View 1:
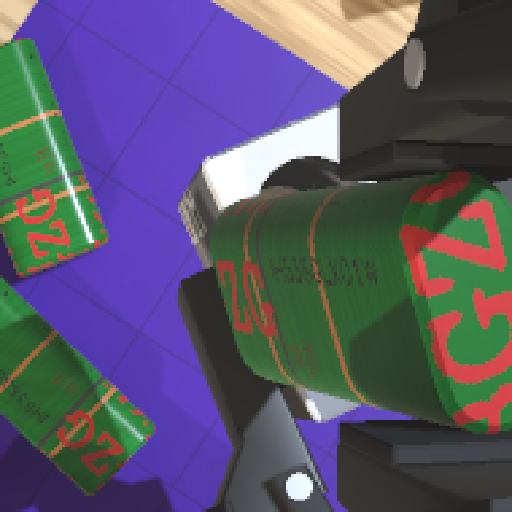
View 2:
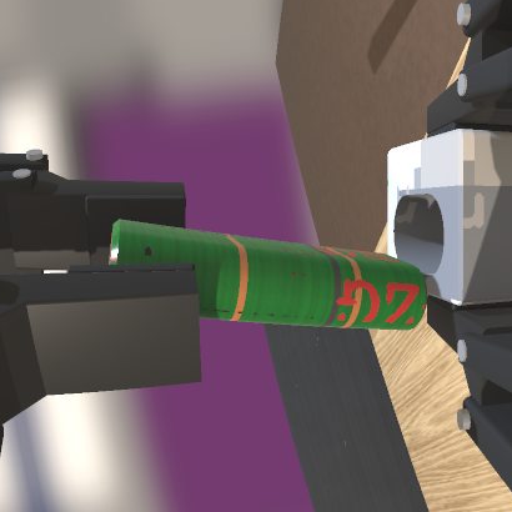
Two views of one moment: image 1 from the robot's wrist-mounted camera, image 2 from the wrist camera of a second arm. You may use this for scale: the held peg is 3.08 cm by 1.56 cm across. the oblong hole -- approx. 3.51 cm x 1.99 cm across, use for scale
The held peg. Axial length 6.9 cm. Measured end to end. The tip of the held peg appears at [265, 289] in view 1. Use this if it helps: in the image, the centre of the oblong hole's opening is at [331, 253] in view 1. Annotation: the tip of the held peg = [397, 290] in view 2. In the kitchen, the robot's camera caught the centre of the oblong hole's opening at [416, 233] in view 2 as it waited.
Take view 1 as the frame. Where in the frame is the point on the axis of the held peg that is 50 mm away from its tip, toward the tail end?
[405, 299]

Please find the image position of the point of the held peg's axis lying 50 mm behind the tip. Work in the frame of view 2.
[195, 271]

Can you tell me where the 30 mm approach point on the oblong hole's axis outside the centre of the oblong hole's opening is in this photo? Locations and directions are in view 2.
[297, 235]

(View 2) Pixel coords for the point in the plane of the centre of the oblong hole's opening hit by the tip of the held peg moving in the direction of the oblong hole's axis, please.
[417, 289]

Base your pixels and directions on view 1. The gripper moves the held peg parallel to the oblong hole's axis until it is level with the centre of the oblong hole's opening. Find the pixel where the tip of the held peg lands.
[260, 292]

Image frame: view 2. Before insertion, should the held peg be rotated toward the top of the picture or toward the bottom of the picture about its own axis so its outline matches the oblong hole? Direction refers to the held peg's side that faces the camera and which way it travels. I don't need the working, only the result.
up

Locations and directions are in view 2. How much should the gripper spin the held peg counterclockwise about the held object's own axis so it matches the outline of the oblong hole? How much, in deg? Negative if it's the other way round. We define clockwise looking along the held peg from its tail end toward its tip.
6

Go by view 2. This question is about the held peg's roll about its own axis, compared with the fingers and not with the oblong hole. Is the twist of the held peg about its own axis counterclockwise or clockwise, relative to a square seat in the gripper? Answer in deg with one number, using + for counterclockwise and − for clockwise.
18

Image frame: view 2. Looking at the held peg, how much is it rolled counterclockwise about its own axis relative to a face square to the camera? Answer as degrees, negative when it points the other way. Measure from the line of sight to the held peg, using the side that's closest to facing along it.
-11

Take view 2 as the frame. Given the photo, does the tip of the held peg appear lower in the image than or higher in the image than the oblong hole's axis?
lower

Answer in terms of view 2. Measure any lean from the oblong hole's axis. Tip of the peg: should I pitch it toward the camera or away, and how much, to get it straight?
Toward, 11°

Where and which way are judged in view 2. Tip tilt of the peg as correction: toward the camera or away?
As correction, the tip should be tilted 11° toward the camera.

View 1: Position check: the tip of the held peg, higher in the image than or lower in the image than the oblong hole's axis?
lower
